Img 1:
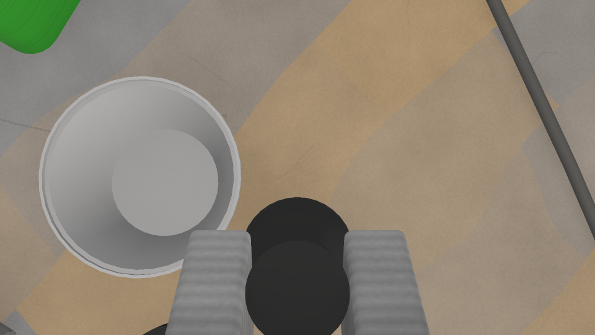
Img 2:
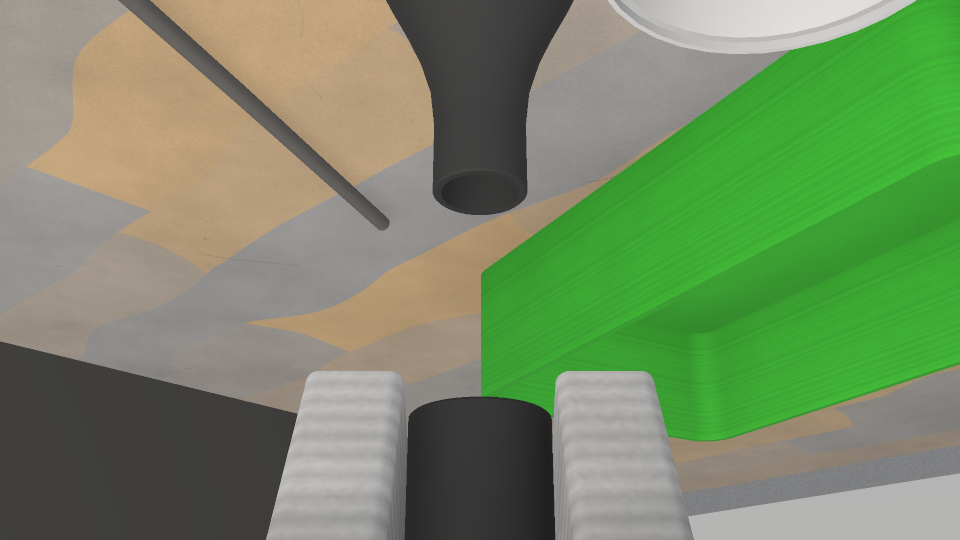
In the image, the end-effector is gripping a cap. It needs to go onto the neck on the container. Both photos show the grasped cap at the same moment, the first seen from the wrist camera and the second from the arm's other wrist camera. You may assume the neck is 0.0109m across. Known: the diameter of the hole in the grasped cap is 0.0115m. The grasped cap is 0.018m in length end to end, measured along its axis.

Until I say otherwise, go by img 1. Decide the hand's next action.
It's lined up and straight, so push it straight on.
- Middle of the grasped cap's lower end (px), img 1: (297, 279)
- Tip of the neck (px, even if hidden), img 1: (297, 266)
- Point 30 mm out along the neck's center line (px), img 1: (297, 282)
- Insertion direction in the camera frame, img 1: [0.00, 0.08, 1.00]
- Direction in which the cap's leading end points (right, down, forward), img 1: [0.00, 0.08, 1.00]
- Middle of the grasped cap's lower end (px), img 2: (480, 417)
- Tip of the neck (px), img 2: (480, 193)
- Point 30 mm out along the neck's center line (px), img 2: (480, 451)
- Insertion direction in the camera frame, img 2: [0.00, -0.91, 0.42]
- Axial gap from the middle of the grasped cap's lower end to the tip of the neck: 26.4 mm
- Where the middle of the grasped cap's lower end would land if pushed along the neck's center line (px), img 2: (480, 193)
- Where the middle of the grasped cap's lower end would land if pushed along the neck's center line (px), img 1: (297, 266)
